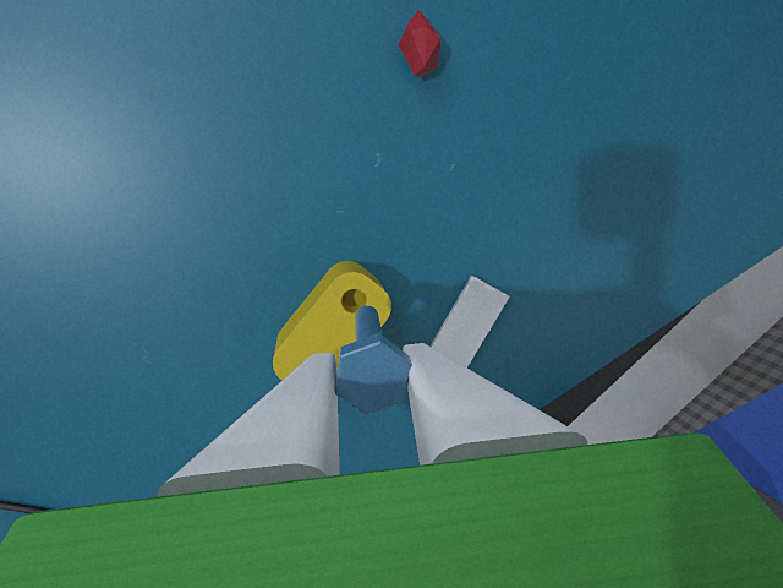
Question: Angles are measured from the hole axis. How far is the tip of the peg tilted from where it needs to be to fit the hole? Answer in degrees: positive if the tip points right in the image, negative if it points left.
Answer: +6°

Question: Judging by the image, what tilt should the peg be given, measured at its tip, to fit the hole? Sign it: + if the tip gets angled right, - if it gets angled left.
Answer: -6°

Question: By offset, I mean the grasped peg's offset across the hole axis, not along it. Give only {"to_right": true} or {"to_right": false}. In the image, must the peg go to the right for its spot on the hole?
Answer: {"to_right": false}

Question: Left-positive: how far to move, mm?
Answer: 2.3 mm
